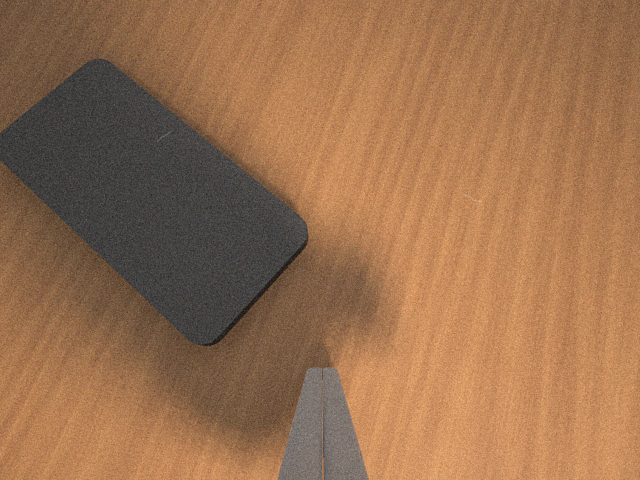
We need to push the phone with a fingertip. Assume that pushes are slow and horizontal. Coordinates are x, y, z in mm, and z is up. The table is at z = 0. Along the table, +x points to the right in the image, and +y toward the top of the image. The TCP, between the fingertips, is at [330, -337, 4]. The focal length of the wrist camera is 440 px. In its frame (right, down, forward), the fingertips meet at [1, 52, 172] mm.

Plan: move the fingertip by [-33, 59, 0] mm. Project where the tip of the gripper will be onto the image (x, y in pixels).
[245, 230]

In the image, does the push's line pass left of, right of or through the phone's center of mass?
Right of it

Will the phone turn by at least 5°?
Yes

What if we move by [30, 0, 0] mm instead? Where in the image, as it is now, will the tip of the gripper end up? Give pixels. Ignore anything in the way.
[399, 372]

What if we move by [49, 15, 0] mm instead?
[445, 332]
